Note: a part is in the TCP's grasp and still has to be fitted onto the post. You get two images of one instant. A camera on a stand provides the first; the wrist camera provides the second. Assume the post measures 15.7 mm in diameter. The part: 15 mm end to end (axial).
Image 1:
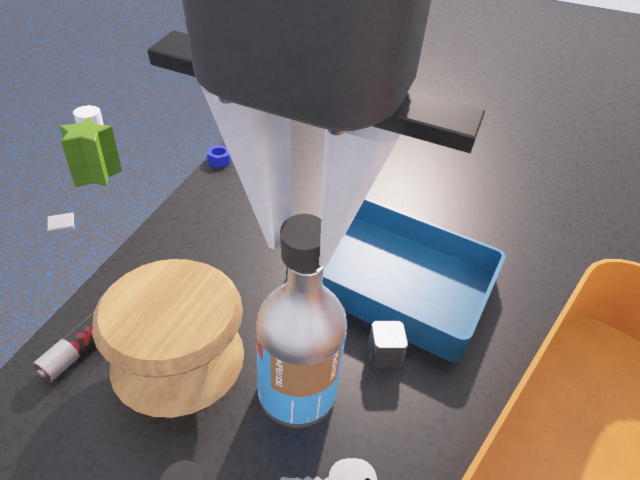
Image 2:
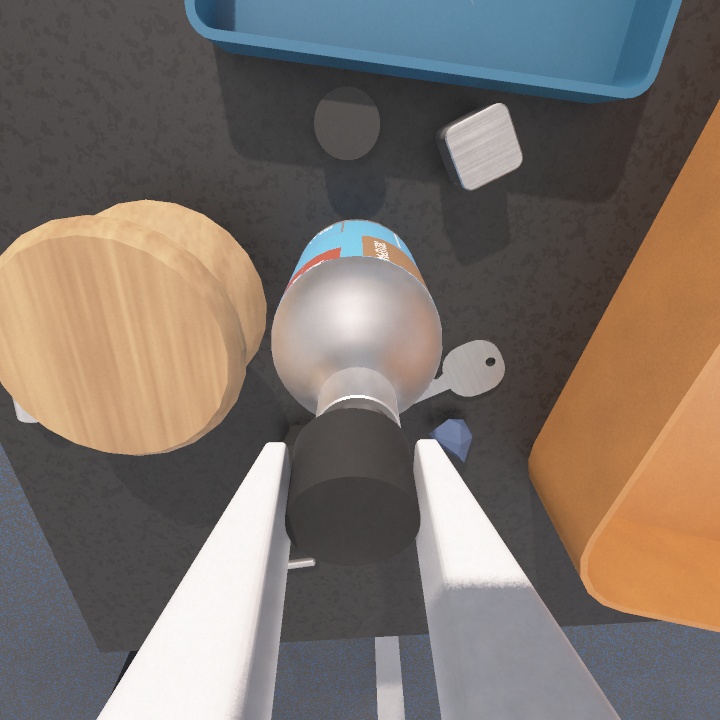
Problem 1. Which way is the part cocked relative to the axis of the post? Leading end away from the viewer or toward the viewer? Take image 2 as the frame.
toward
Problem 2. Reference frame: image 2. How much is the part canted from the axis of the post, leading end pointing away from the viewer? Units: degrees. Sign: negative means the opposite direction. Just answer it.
-8
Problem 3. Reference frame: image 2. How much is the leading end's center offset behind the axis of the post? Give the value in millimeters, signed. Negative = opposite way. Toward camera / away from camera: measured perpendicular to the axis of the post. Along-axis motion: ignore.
+1
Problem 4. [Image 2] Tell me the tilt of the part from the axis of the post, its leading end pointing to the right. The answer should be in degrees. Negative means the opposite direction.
-1
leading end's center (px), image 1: (304, 254)
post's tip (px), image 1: (306, 262)
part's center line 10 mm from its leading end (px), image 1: (304, 239)
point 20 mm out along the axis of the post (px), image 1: (308, 227)
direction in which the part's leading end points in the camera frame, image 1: [-0.04, 0.66, 0.75]
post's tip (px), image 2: (357, 434)
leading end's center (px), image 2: (351, 452)
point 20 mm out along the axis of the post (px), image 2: (358, 514)
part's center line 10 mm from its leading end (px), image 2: (352, 497)
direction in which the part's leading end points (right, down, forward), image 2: [-0.03, -0.54, 0.84]
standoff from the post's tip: 5 mm
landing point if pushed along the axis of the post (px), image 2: (351, 436)
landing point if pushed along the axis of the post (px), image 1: (303, 262)
